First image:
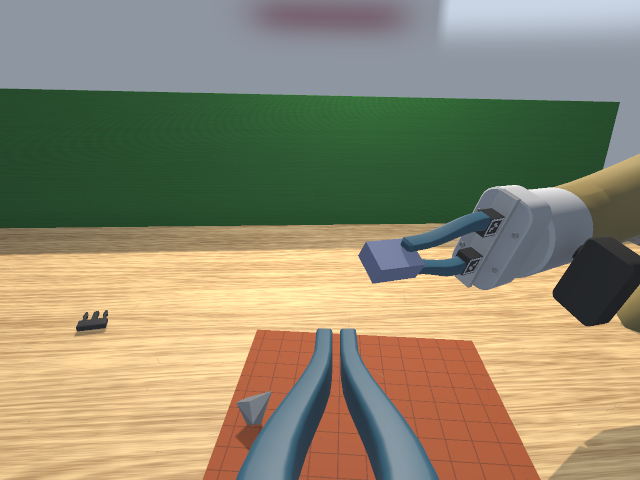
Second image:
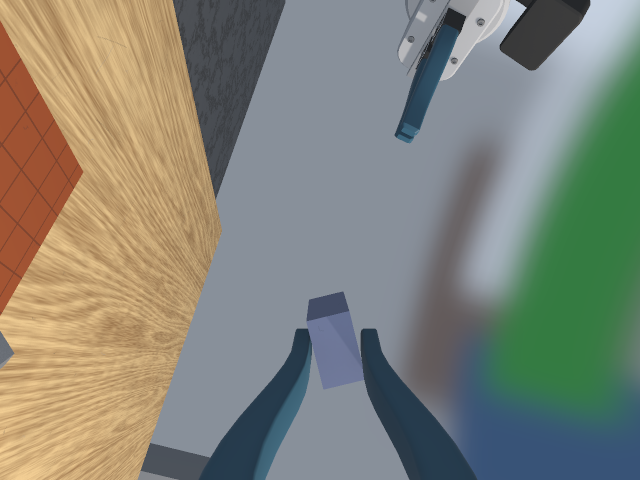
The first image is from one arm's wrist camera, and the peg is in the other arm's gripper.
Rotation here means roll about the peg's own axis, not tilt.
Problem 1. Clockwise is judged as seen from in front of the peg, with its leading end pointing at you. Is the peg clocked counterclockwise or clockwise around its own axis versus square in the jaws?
Clockwise
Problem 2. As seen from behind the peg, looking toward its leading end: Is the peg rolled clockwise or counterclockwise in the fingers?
Counterclockwise
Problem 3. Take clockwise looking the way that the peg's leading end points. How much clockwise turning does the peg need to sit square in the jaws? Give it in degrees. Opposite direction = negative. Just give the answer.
13
